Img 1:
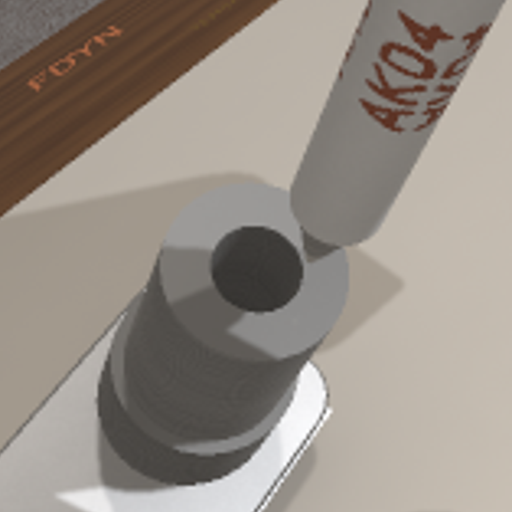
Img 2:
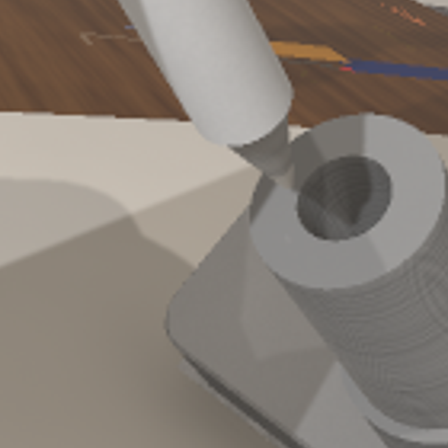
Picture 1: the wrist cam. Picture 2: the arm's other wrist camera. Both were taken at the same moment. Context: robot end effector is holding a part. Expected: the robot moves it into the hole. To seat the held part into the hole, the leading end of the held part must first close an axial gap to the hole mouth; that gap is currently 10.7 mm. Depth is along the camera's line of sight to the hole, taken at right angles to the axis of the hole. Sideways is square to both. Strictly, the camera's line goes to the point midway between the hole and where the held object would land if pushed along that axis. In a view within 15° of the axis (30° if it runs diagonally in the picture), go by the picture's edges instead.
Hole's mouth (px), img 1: (257, 268)
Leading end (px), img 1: (310, 259)
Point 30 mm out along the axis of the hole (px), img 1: (309, 172)
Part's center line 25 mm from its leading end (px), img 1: (355, 166)
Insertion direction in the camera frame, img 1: [-0.36, 0.49, 0.79]
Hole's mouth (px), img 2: (343, 197)
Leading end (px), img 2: (288, 185)
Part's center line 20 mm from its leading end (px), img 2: (230, 83)
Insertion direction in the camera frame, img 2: [0.49, 0.68, 0.55]
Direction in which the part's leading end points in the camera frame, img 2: [0.44, 0.71, 0.55]
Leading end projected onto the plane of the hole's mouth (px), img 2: (320, 231)
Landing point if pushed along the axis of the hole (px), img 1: (291, 289)

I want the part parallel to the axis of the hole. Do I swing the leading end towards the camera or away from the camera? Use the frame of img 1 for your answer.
Away

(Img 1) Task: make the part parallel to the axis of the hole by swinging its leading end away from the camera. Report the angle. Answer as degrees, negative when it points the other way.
+2

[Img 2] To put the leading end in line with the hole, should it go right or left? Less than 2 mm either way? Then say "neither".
Right

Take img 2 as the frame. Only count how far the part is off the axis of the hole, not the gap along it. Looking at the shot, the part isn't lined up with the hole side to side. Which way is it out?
Left
